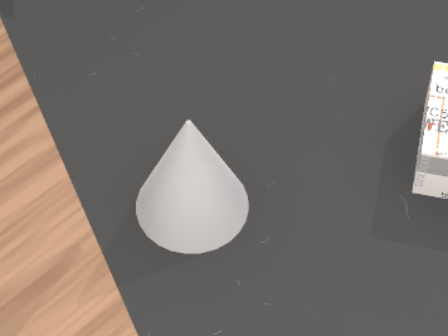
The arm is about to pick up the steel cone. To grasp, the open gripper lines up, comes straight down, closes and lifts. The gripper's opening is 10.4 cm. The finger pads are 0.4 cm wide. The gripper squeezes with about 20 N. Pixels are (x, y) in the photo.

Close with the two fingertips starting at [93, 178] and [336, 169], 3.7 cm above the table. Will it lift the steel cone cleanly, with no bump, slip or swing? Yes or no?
No
